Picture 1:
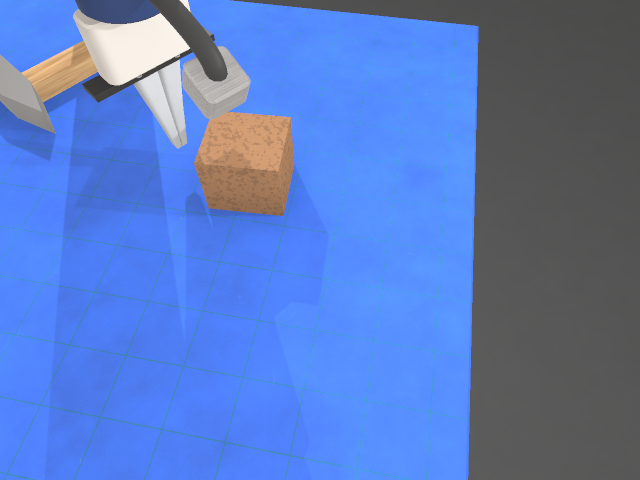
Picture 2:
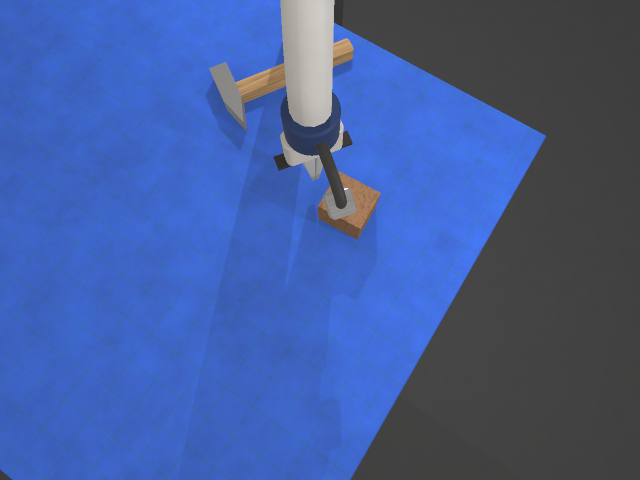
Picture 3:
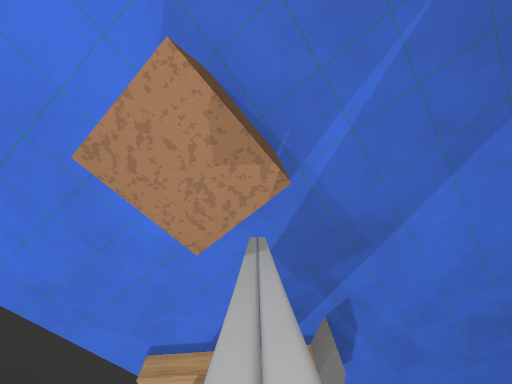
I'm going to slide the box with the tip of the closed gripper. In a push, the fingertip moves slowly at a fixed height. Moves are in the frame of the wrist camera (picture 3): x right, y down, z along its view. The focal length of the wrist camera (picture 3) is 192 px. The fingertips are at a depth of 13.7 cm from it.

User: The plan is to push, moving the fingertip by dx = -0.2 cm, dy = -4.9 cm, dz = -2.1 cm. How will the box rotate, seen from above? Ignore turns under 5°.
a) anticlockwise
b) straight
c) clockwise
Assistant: a
